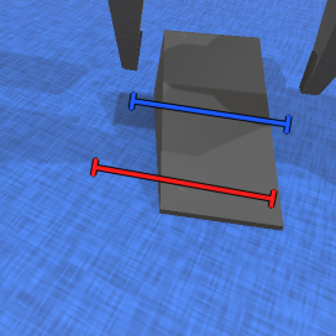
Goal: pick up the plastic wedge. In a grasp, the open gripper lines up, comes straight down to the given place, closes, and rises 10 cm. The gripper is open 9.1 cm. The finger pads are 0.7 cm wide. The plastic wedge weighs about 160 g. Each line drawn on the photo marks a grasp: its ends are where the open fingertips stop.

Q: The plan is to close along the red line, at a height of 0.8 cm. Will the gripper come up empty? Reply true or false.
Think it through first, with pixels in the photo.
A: Open fingertips: (94, 167) and (272, 198)
Way in: a finger hits the plastic wedge at (273, 192).
Answer: true
